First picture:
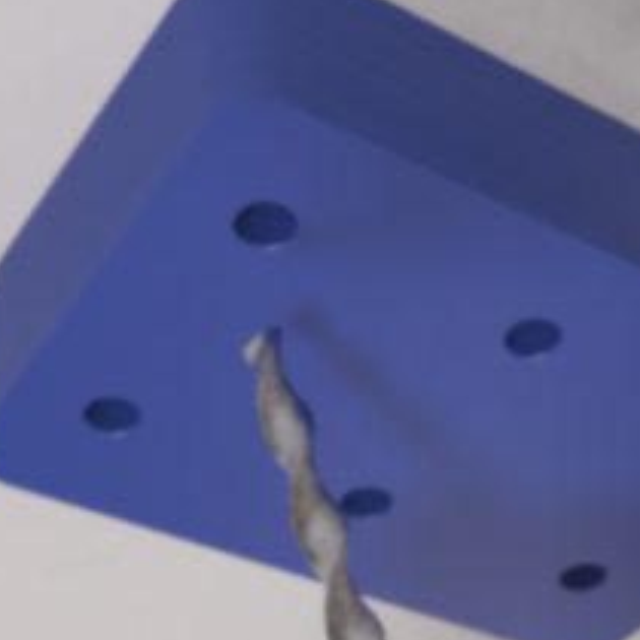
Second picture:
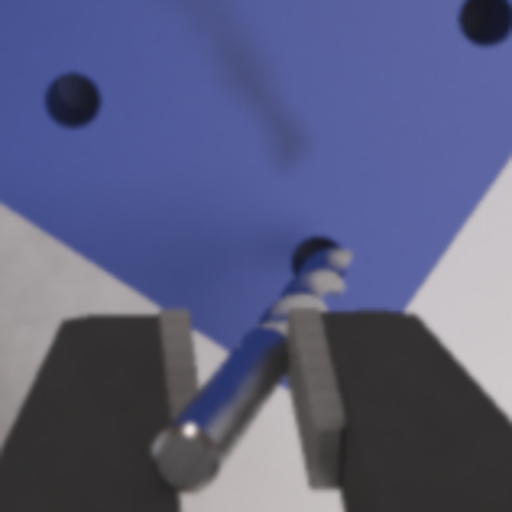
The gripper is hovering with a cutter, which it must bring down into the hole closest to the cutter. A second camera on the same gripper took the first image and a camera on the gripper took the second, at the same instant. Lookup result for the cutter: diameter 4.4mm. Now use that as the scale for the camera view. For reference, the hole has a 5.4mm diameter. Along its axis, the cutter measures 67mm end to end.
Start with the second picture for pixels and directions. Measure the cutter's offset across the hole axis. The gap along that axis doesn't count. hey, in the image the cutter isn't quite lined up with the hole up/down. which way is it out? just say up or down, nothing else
up
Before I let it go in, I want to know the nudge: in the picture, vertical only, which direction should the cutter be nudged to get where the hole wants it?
Down
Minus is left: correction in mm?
-0.8 mm
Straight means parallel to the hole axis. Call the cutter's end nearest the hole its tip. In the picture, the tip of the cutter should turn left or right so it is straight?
left
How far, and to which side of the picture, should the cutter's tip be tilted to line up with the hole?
11° to the left
